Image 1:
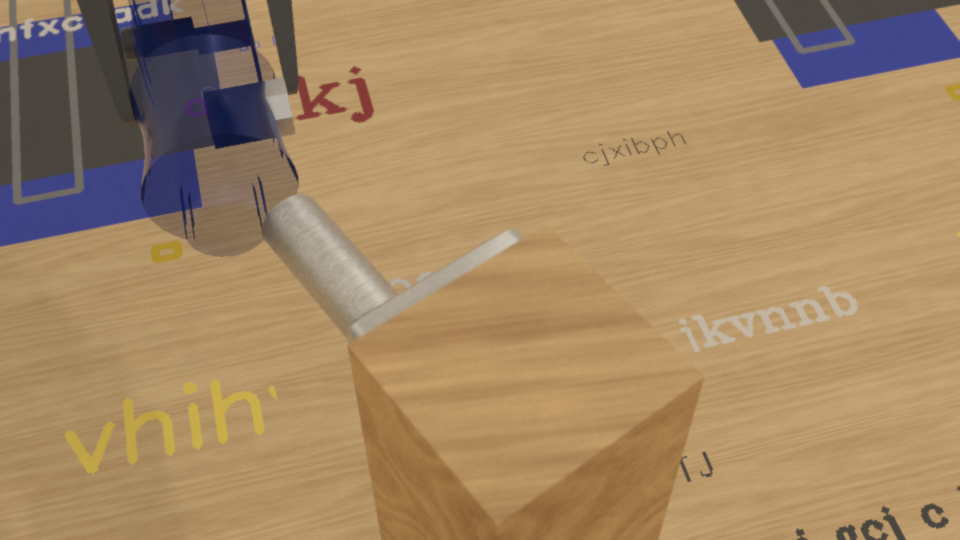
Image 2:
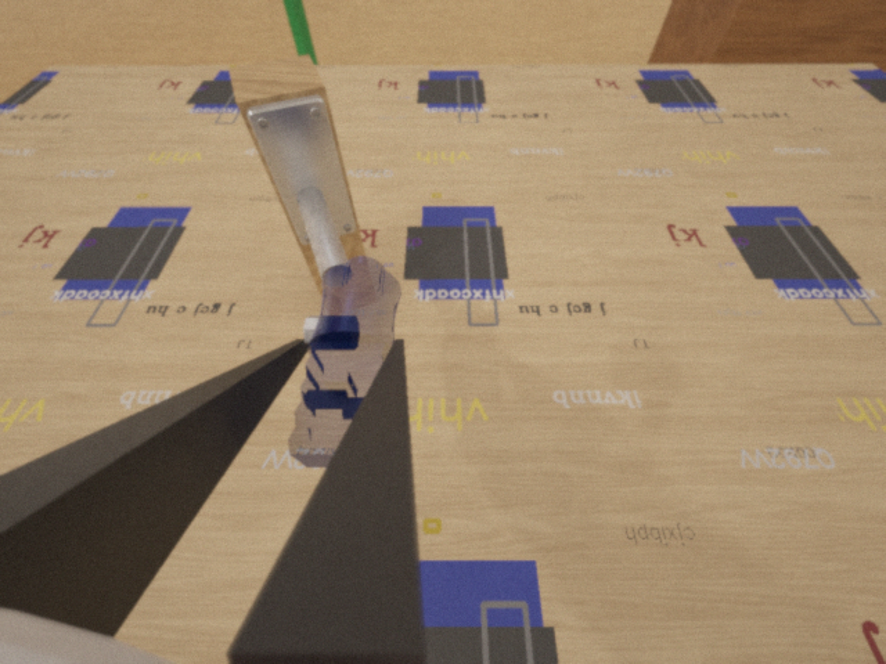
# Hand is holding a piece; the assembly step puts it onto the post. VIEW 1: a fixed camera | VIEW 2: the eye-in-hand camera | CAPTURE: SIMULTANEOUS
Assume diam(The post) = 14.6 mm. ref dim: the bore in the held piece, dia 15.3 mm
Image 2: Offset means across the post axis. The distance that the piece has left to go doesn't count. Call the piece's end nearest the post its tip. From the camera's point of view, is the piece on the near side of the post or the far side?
The near side.
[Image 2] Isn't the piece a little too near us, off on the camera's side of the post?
Yes
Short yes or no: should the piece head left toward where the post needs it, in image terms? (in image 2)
Yes
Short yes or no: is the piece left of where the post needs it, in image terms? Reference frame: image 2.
No
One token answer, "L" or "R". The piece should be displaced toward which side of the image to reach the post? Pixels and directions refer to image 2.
L
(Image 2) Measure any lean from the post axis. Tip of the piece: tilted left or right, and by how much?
Right by 23°
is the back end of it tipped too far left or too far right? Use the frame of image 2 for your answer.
left
